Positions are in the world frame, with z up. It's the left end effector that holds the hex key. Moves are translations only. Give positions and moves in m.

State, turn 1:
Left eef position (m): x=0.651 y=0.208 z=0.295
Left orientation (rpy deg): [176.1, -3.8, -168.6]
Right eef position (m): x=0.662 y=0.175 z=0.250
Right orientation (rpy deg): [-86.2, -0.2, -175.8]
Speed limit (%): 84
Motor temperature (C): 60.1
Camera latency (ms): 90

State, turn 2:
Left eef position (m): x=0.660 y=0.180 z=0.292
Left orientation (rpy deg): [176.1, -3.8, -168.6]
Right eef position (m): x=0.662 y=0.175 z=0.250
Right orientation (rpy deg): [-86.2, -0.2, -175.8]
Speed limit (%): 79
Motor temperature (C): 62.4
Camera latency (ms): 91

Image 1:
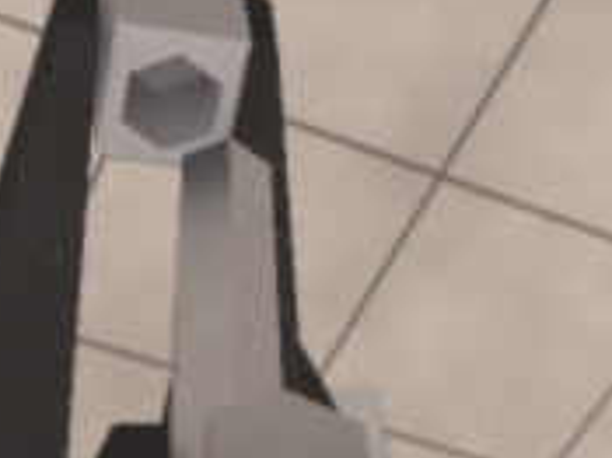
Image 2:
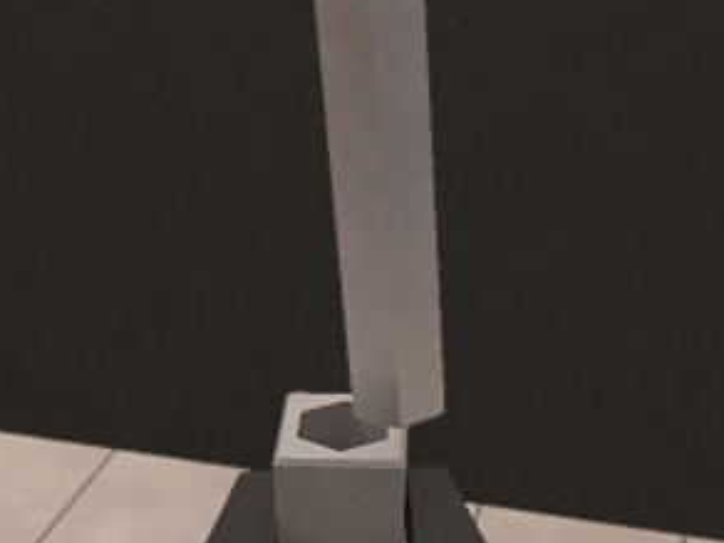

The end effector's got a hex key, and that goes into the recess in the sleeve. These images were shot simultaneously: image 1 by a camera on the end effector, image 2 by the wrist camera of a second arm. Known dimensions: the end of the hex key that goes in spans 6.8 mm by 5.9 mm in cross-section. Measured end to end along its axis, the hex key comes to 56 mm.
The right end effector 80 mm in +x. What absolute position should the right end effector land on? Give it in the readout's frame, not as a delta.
x=0.742 y=0.175 z=0.250
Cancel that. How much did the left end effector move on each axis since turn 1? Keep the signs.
x=0.009 y=-0.028 z=-0.003
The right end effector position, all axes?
x=0.662 y=0.175 z=0.250
